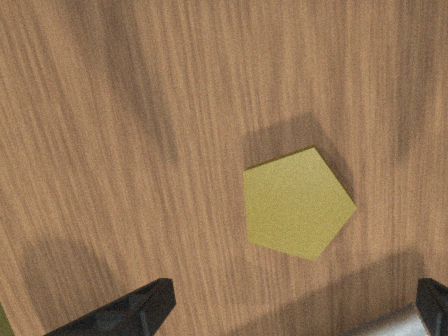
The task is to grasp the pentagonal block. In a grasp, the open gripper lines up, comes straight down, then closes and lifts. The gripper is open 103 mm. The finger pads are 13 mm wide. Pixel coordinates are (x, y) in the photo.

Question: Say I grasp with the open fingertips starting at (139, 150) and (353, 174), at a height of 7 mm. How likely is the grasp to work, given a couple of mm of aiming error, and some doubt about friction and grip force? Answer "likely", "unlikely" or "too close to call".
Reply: unlikely
